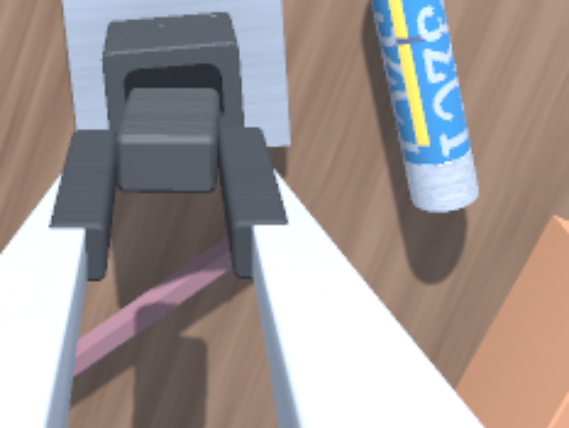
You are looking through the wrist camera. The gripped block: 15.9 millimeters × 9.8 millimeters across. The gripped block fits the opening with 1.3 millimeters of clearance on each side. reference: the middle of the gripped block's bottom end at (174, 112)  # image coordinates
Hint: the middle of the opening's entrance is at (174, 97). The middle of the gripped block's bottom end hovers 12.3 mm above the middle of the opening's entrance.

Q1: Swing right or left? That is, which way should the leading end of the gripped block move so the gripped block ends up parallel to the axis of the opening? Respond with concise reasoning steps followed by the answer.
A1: Leading end at (174, 112)
20 mm back along its center line: (167, 156)
If it were straight, that would be at (176, 155)
The difference has a component of 9.5 px left
At about 6.25 px/mm, that's 9.5 / 6.25 = 1.5 mm
Its tail end leans asin(1.5 / 20) = 4° that way, so its leading end points right
Answer: Left
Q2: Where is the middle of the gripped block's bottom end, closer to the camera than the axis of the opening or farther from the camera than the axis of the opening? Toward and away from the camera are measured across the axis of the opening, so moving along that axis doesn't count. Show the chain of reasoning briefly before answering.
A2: Leading end at (174, 112), opening at (174, 97)
Gap along the axis ≈ 12.3 mm
Pushed straight in, it lands at (173, 90)
Its miss has a component of 7.1 px closer to the camera
Scale that way ≈ 5.02 px/mm
Offset = 7.1 / 5.02 = 1.4 mm
Answer: Closer
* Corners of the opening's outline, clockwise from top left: (122, 70), (220, 62), (225, 124), (128, 132)
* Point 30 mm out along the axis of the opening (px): (176, 157)
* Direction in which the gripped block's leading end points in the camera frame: [0.07, -0.24, 0.97]
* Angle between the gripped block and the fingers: 5 degrees
